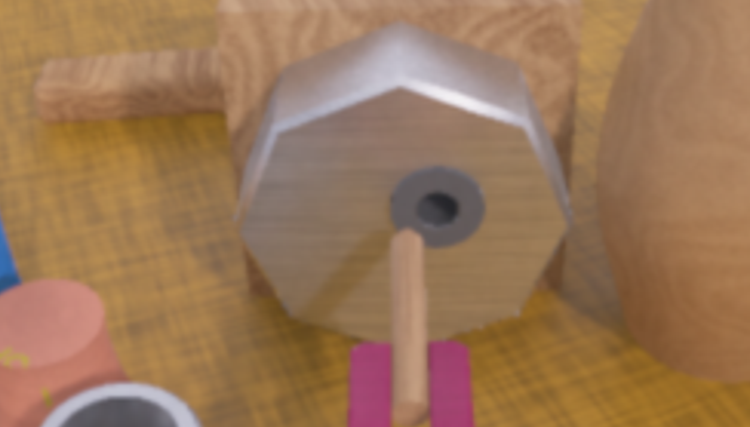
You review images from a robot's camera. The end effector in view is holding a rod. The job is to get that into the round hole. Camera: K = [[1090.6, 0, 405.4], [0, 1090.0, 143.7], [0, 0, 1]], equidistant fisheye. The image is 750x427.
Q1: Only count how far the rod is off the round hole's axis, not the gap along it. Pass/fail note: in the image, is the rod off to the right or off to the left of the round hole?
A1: Off to the left
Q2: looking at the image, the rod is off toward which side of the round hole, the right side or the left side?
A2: the left side
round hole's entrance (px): (437, 210)
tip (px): (406, 232)
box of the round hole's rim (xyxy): [416, 193, 458, 227]
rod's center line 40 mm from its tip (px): (410, 410)
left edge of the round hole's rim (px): (416, 211)
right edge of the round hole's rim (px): (458, 209)
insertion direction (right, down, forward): [-0.01, -0.53, 0.85]
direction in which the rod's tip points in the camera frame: [-0.01, -0.53, 0.85]
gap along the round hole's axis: 5.0 mm
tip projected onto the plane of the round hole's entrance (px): (406, 214)
